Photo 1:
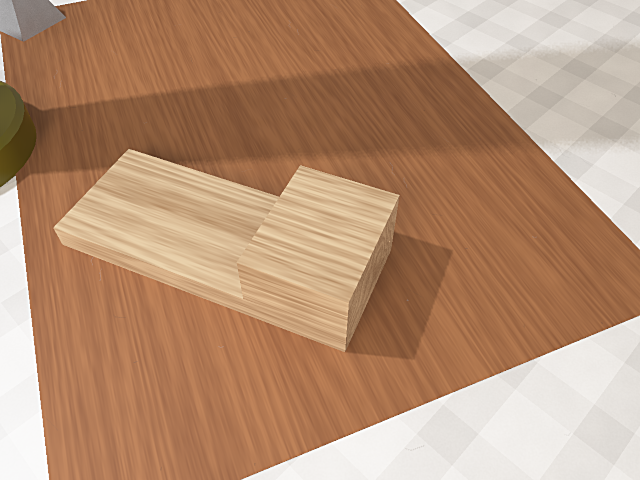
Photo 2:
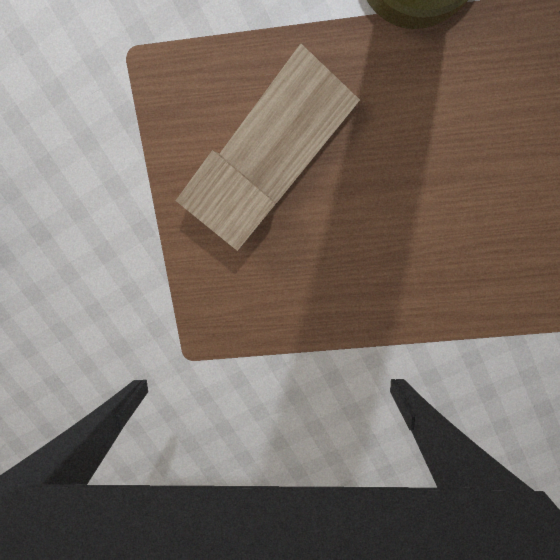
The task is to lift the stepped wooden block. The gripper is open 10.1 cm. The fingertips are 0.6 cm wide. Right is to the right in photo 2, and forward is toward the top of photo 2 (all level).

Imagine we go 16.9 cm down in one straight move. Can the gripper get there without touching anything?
No.
